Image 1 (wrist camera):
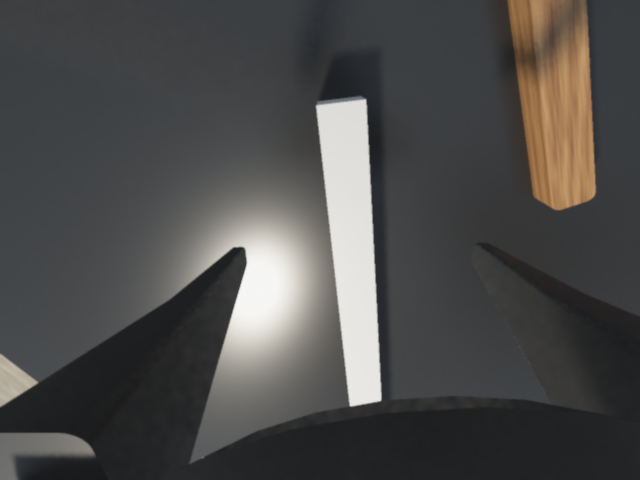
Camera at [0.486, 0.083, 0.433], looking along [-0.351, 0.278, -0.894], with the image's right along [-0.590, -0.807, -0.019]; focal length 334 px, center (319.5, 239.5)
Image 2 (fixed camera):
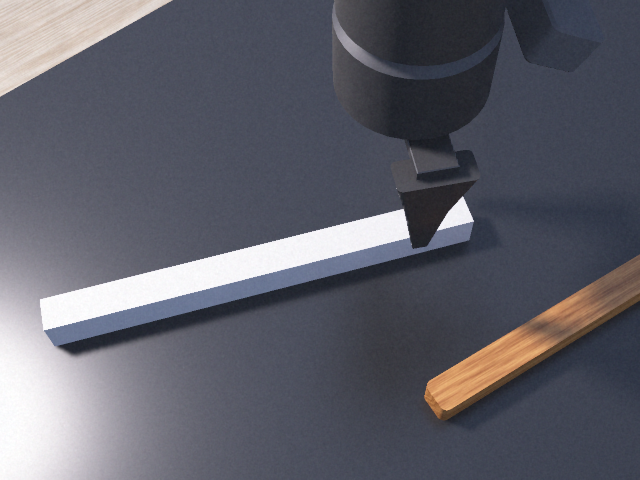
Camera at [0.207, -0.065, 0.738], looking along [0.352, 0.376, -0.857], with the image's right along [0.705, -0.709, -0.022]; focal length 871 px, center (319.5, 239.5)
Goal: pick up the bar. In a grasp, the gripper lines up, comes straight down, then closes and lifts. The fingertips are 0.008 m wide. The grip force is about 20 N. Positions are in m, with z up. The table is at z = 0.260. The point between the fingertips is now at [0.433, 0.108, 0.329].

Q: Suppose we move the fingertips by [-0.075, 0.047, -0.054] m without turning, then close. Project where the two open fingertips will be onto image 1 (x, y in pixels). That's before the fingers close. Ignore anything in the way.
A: [289, 337] and [419, 336]

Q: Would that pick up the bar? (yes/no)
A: yes
